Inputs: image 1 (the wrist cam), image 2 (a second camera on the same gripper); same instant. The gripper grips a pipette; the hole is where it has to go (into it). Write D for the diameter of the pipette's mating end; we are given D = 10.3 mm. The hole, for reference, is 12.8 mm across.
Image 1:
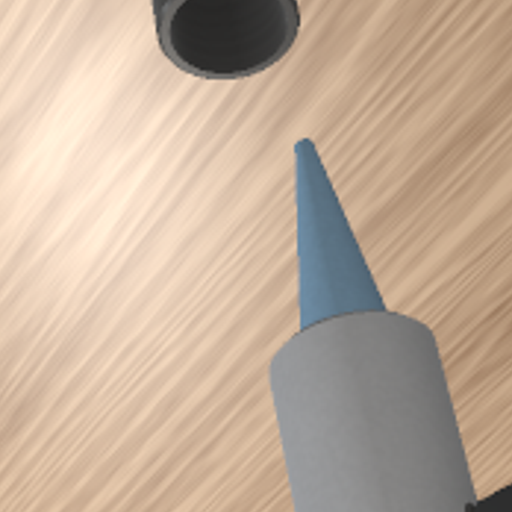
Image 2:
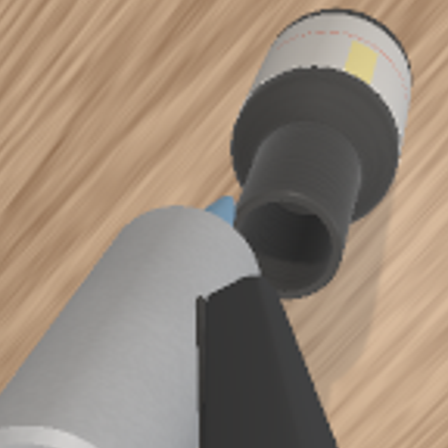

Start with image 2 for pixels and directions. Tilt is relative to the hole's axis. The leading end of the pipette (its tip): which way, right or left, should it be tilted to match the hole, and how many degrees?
Left, 2°

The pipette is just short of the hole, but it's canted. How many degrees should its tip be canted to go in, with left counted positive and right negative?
+2°

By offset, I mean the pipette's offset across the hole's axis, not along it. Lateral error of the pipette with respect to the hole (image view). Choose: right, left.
Left

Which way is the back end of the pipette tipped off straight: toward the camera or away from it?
The back end is tipped toward the camera.

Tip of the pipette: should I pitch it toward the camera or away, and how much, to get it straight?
Toward, 4°

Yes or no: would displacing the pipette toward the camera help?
No
